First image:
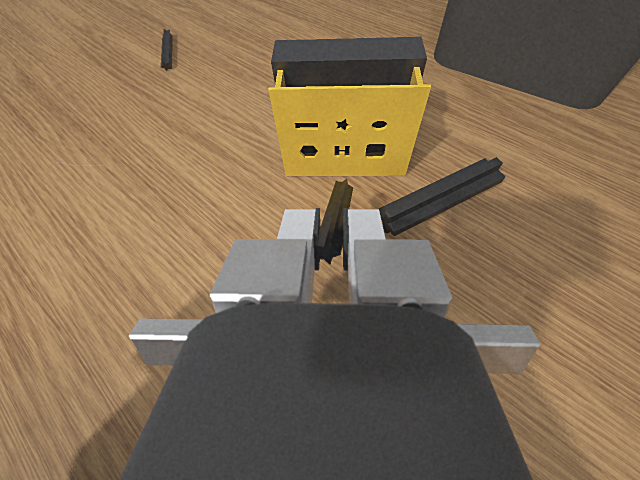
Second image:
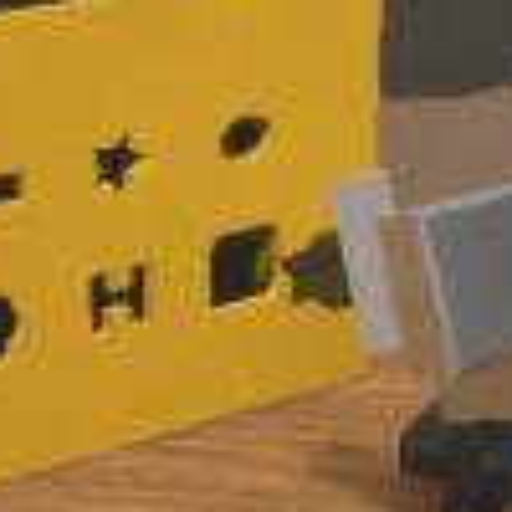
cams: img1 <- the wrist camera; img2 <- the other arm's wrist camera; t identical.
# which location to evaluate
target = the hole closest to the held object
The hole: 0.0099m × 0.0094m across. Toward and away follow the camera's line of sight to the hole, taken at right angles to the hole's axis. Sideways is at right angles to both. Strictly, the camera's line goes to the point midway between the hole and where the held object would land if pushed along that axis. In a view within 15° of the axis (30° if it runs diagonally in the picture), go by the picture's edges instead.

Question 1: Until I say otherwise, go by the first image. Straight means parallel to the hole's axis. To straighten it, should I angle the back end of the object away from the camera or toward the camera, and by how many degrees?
Away from the camera, 29 degrees

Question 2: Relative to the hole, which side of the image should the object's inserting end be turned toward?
Left

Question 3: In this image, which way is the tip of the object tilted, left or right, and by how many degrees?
Right, 6 degrees

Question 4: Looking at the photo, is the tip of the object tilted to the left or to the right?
To the right.
